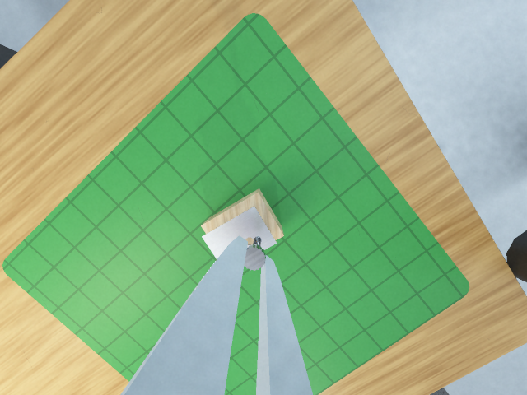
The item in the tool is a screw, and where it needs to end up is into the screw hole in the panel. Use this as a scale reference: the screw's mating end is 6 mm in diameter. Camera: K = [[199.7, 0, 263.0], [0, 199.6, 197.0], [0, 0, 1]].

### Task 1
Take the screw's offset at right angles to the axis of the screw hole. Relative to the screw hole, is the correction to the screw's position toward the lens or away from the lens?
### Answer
Away from the lens
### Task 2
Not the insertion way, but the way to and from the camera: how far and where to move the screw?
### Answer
7.8 mm farther from the camera
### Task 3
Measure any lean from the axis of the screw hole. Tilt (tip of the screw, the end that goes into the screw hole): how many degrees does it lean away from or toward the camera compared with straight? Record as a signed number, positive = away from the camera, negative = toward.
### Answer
5°
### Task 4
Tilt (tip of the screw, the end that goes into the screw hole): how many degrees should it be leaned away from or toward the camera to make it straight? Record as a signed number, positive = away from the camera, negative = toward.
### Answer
-5°
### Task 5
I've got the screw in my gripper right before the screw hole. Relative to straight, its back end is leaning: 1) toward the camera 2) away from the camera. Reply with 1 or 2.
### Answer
1
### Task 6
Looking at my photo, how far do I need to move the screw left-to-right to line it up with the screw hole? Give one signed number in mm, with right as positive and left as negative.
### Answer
-6.3 mm
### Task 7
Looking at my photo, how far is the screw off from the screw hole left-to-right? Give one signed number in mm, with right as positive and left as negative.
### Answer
+6.3 mm
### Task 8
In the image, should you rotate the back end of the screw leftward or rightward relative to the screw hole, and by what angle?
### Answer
Rightward, 2°
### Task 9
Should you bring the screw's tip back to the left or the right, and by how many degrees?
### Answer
The left, 2°
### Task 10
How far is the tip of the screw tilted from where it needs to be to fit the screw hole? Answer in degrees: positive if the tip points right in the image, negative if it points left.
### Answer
+2°
